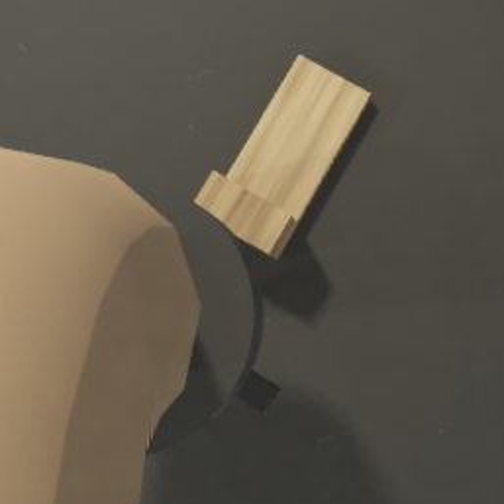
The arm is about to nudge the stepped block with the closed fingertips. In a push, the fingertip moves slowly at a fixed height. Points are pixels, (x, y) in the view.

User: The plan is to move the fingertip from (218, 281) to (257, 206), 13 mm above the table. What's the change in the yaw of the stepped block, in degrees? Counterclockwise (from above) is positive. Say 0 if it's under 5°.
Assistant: 0
